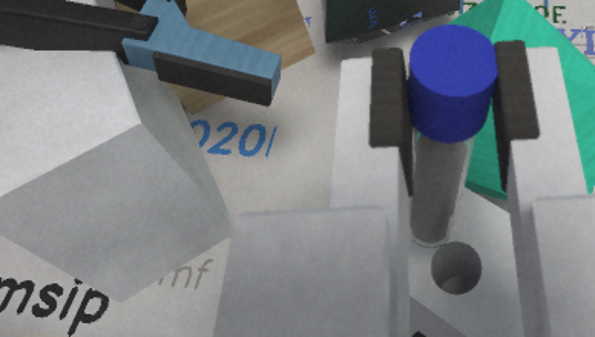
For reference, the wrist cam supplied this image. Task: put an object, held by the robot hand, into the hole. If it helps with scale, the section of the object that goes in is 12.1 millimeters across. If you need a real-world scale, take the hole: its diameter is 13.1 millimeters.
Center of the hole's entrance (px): [456, 267]
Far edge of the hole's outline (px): [451, 241]
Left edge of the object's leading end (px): [407, 227]
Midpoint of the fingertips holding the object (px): [450, 77]
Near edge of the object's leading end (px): [433, 247]
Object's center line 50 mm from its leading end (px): [446, 115]
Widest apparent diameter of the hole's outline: 53 px
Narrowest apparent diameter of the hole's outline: 51 px
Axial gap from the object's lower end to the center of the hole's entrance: 14 mm
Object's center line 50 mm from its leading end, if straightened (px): [409, 121]
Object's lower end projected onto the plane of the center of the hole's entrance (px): [433, 245]
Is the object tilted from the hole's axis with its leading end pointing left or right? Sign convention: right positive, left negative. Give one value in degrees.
-8
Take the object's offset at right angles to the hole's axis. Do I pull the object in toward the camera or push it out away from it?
Pull it in toward the camera, 6 mm.
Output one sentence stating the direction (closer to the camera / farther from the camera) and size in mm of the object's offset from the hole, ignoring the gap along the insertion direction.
The object is 6 mm farther from the camera.
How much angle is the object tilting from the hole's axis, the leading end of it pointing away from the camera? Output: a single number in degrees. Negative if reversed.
0
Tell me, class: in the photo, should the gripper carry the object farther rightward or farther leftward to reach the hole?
It should carry it farther rightward.
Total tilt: 8 degrees
